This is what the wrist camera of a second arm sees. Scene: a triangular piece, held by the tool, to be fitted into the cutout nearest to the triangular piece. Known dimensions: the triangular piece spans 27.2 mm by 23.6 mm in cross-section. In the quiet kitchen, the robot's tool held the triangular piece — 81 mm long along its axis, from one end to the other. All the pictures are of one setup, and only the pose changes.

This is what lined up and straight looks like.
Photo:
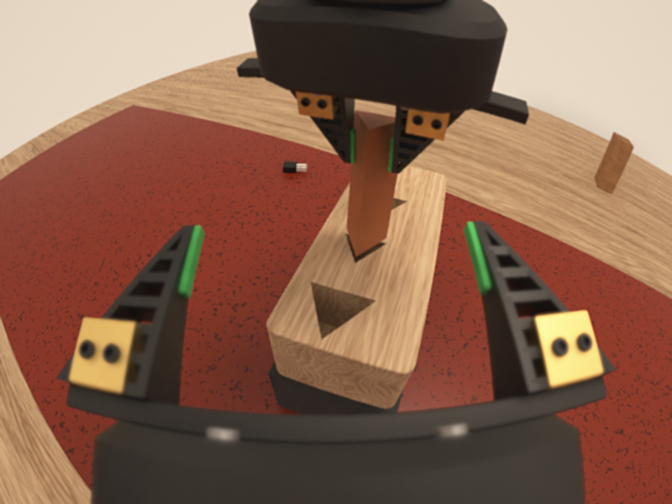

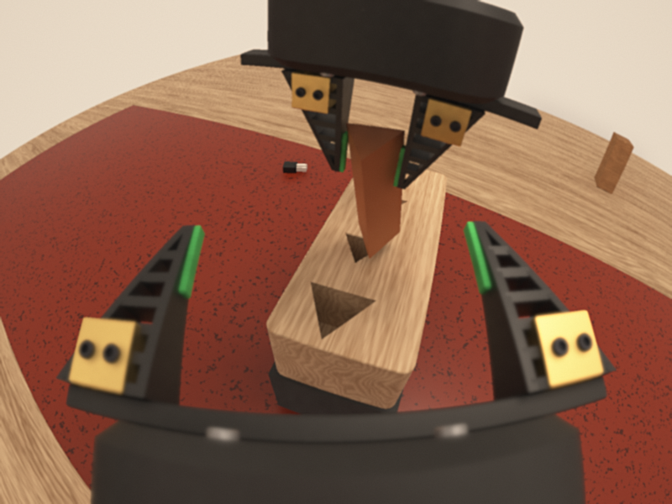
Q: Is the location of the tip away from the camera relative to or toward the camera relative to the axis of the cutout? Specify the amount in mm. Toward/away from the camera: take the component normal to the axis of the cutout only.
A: toward, 0.4 mm
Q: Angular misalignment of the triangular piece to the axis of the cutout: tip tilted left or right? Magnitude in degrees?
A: right, 7°
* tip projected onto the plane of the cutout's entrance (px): (374, 247)

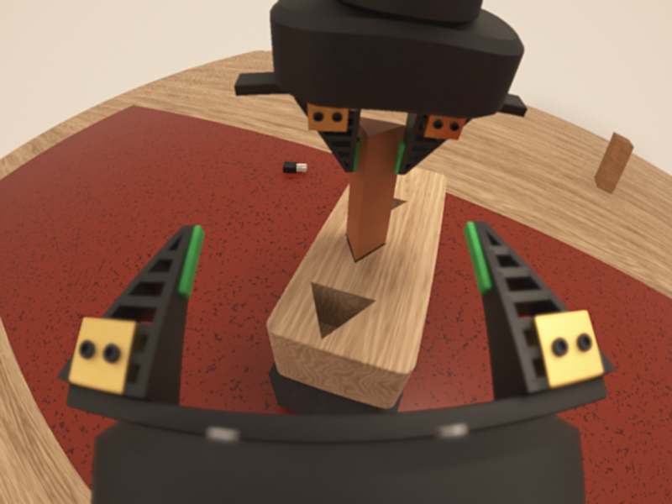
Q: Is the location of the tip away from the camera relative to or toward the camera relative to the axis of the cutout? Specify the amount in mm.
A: toward, 0.1 mm
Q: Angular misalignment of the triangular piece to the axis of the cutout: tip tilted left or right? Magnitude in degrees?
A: 0°
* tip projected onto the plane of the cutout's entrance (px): (362, 245)

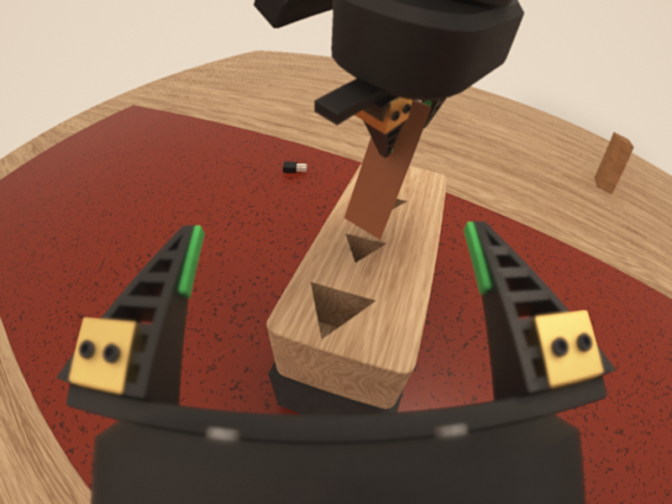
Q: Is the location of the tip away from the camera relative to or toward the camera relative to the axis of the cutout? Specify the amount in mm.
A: away, 2.5 mm
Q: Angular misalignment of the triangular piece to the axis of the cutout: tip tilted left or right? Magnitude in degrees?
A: left, 12°
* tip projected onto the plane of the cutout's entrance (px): (365, 243)
